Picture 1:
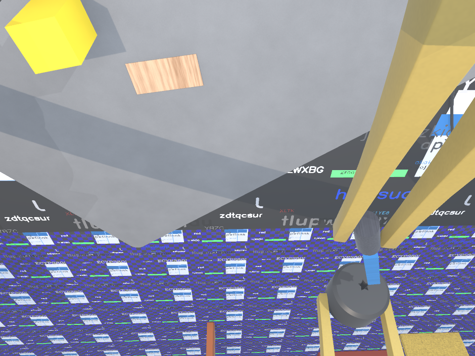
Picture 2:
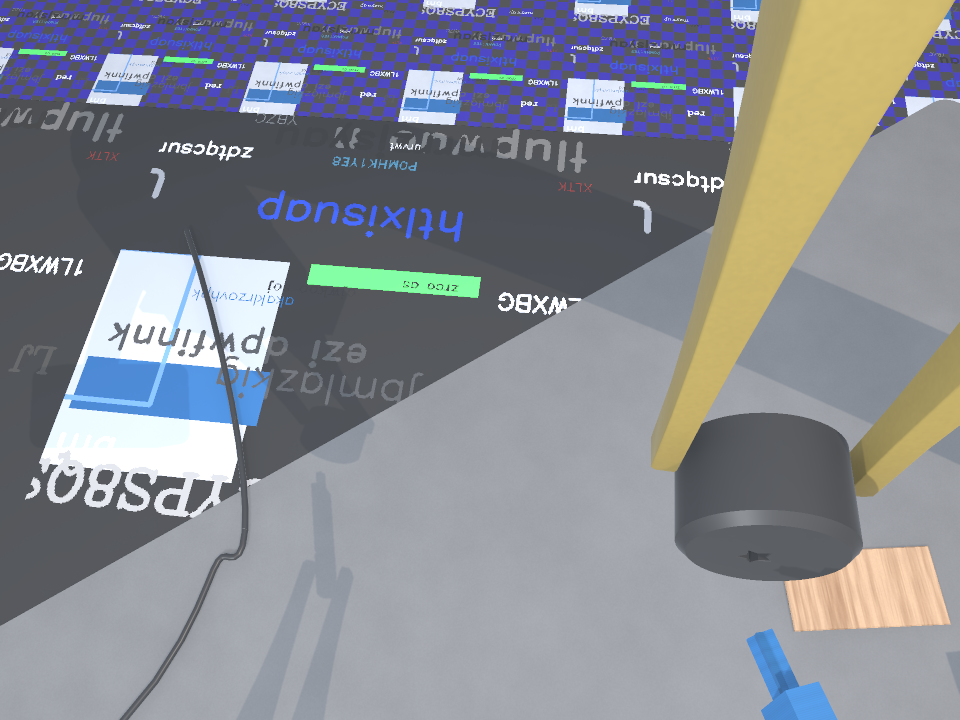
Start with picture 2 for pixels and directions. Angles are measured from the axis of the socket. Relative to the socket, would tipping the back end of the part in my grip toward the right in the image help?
No
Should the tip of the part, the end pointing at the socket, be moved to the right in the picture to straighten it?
Yes
